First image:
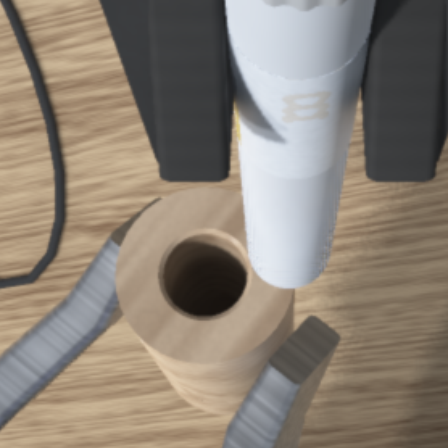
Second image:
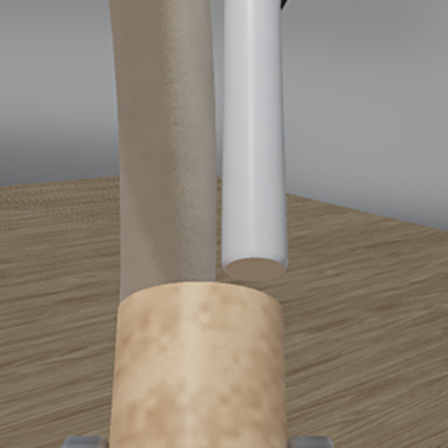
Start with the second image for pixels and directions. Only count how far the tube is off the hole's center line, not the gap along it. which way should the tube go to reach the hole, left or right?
left
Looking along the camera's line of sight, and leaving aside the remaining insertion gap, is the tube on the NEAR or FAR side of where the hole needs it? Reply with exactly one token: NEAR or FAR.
FAR
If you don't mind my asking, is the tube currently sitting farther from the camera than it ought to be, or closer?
farther
